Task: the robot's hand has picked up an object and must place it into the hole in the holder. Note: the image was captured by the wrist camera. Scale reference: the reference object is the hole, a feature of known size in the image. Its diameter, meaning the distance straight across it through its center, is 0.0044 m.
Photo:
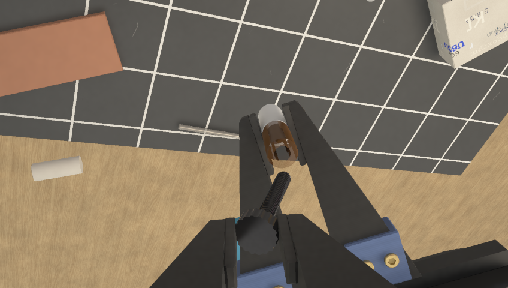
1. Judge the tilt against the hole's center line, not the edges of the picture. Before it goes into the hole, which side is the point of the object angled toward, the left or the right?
It's angled toward the right.
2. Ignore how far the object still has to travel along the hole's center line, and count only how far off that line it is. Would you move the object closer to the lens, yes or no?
Yes
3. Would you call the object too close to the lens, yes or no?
No
